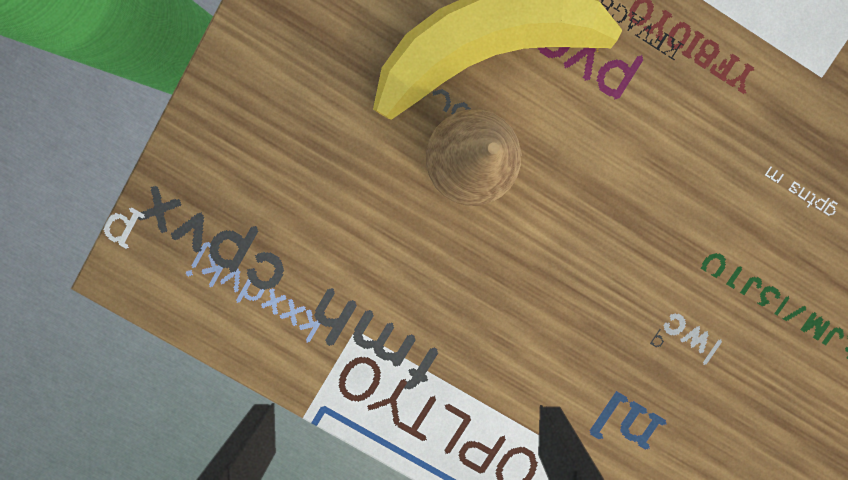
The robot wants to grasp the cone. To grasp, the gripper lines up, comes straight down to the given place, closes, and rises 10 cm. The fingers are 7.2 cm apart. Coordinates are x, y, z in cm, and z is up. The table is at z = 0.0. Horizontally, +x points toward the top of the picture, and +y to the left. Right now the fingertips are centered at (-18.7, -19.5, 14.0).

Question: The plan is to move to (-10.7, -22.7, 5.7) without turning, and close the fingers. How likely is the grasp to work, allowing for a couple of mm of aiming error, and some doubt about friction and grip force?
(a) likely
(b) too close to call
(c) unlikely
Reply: a
